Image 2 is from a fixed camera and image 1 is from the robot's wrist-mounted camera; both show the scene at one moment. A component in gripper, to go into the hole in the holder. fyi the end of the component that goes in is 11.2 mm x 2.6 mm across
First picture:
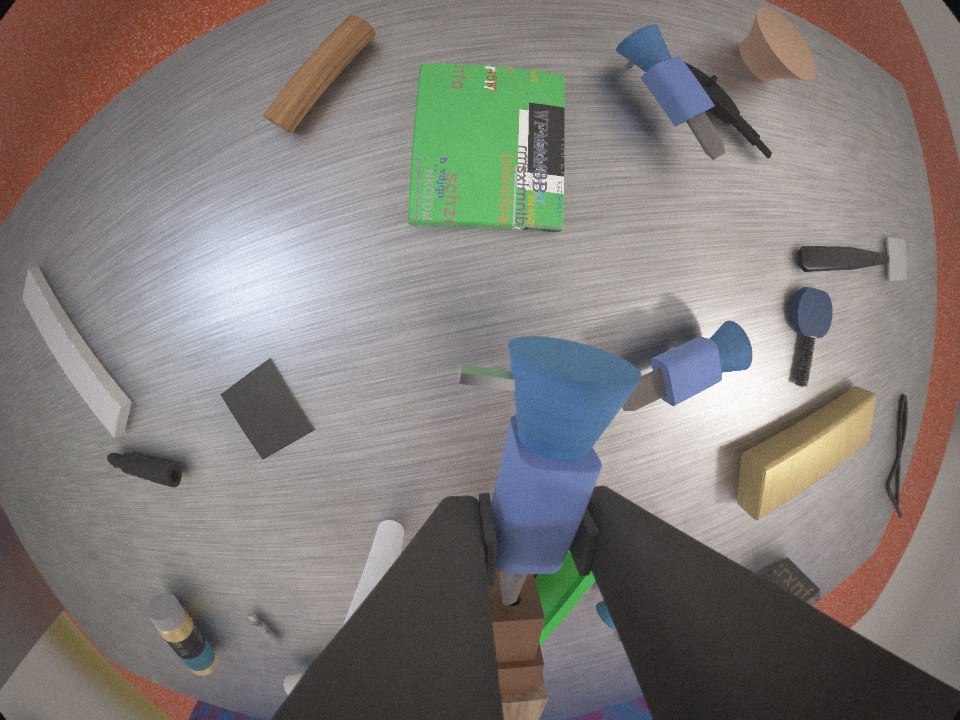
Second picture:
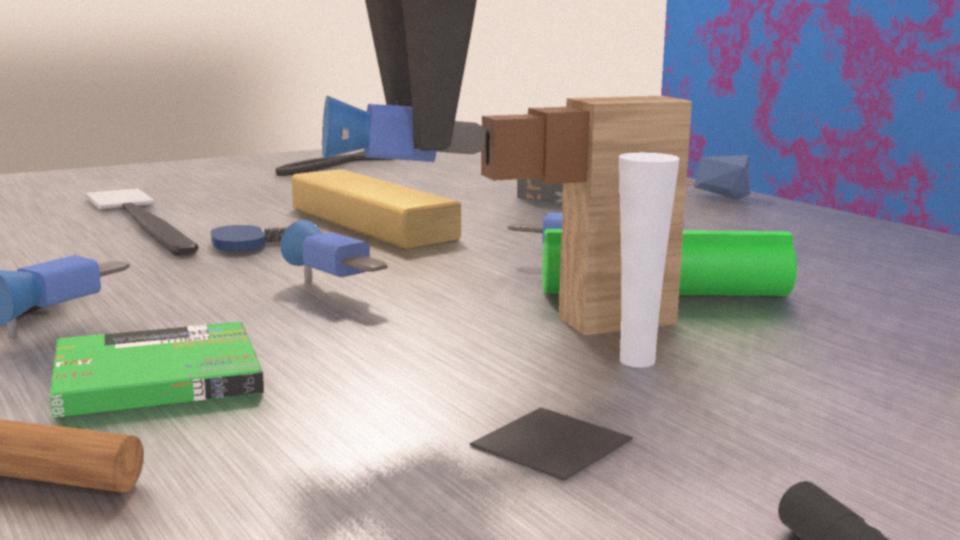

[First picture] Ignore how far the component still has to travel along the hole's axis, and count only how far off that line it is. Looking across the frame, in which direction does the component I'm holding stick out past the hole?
To the left.
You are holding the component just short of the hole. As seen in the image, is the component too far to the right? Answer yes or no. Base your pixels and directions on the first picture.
No
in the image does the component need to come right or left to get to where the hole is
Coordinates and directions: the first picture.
right
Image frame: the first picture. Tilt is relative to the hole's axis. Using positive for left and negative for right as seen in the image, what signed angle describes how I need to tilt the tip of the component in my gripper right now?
-8.4°
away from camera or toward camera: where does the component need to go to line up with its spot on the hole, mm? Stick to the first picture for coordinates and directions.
away from camera, 3.6 mm
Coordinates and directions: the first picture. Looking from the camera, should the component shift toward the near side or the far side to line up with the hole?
Far side
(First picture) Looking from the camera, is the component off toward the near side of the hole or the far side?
Near side
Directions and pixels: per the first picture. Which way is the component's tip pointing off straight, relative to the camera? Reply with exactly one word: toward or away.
away
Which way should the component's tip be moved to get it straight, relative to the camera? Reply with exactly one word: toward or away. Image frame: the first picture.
toward
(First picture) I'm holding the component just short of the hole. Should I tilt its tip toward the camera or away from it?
Toward the camera.
